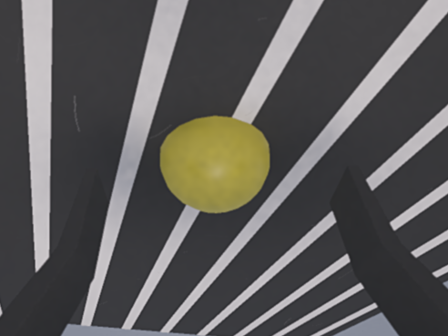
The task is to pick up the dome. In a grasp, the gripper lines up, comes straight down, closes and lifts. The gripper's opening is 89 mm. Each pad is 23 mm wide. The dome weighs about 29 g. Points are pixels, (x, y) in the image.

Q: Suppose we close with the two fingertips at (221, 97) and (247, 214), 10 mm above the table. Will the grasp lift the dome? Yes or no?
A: Yes
